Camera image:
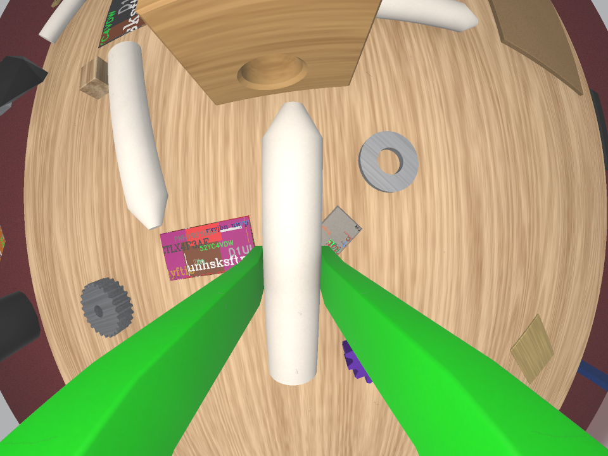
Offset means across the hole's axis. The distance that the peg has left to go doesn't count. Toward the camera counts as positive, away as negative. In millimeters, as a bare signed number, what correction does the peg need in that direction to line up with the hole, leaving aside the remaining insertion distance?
6
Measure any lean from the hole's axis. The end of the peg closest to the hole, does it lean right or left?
It leans right.
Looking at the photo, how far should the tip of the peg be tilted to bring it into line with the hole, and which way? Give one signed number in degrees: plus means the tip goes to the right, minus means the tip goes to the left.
-8.5°
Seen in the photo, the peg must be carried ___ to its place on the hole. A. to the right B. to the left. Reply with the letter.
B
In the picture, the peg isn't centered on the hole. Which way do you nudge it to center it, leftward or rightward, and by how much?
Leftward, 6 mm
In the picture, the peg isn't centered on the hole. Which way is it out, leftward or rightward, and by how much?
Rightward, 6 mm
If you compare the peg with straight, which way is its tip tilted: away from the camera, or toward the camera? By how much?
Toward the camera, 5.7 degrees
